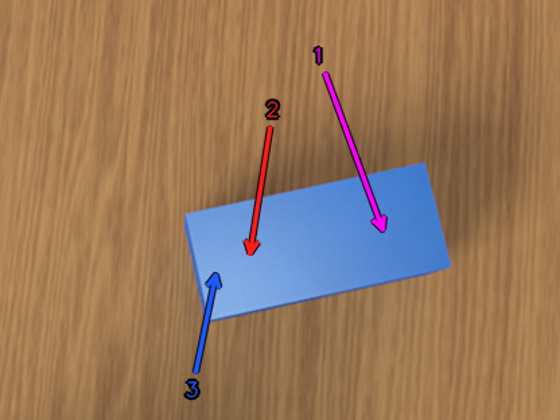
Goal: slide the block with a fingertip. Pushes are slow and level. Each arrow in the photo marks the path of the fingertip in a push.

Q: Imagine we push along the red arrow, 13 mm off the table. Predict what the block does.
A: It slides, and turns counterclockwise by about 35° (seen from above).
